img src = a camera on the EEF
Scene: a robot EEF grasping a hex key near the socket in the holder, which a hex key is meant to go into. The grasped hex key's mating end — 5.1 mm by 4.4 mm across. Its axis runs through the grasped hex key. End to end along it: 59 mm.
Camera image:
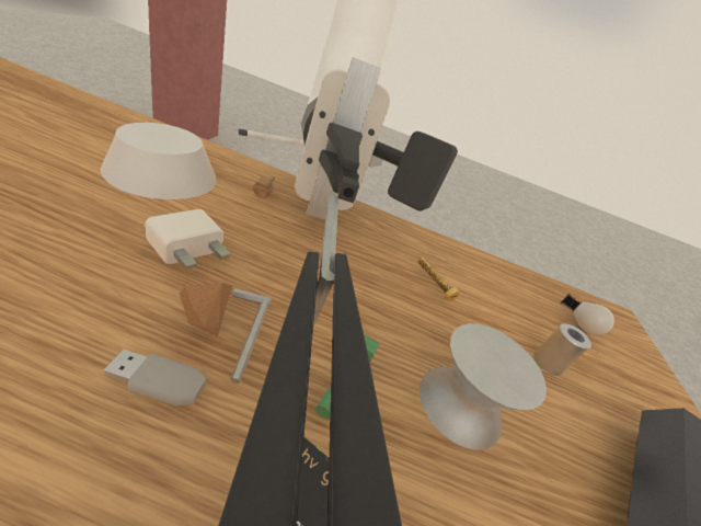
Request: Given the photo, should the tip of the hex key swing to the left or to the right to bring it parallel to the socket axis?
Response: left
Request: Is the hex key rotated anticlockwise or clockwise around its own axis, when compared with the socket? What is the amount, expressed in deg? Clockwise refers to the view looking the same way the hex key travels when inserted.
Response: 1° clockwise
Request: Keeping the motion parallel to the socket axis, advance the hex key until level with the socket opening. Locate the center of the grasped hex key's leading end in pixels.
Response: (333, 196)
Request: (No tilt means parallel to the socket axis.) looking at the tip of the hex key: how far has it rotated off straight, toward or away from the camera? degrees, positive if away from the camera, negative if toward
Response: -6°
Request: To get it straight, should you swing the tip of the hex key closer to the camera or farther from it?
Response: farther
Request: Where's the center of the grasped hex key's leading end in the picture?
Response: (333, 199)
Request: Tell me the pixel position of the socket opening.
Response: (348, 192)
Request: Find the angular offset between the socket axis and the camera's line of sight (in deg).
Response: 21
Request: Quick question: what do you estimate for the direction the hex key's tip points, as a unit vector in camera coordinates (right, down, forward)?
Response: [0.00, -0.62, 0.79]
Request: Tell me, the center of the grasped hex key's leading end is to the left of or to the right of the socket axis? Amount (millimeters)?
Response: 7.1 mm left
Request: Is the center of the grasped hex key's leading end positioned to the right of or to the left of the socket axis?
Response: left
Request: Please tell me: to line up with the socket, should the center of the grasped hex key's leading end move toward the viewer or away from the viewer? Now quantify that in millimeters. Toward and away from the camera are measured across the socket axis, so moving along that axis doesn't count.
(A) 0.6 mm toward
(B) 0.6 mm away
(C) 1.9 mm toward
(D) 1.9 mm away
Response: C
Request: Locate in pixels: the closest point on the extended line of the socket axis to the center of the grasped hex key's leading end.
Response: (348, 195)
